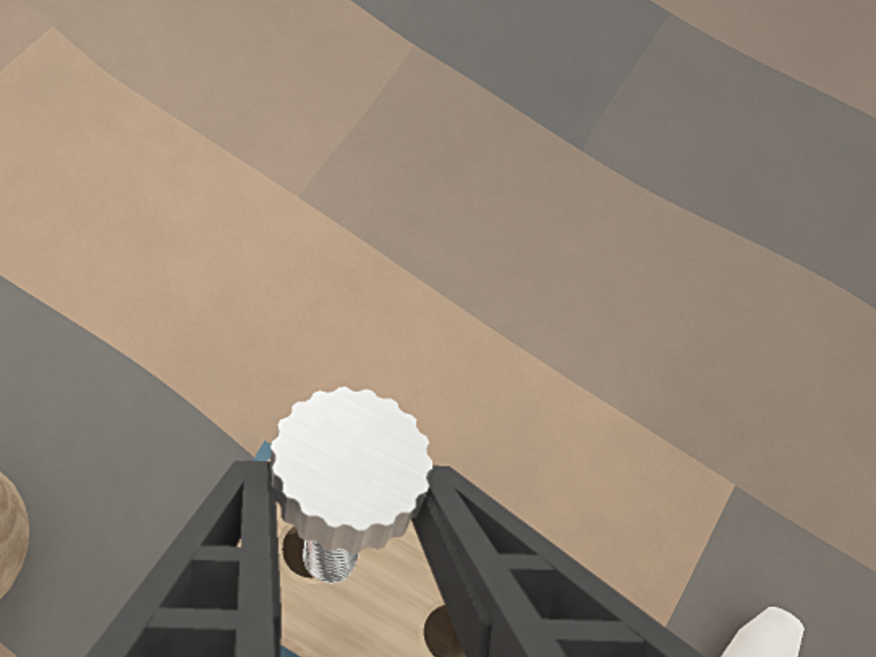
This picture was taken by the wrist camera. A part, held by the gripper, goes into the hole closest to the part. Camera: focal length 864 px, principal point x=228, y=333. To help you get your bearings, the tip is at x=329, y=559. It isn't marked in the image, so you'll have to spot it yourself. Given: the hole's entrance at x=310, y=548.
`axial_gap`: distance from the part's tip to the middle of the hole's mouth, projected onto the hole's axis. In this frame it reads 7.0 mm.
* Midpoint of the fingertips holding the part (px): x=340, y=485
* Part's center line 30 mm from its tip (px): x=349, y=464
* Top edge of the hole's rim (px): x=309, y=520
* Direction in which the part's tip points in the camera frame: [0.01, 0.59, 0.80]
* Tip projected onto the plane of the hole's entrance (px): x=324, y=562
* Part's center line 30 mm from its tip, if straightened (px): x=359, y=538

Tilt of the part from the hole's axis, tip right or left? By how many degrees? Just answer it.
Right, 1 deg

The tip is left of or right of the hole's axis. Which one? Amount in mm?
Right, 2.1 mm

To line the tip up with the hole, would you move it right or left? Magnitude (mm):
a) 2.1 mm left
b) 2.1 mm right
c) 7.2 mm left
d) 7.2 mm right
a

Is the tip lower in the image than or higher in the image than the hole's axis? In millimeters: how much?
Lower, 2.1 mm

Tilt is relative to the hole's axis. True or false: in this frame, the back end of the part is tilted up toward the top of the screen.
True

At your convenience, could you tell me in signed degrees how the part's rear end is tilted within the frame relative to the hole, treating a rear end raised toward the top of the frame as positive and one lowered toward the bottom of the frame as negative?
+17°
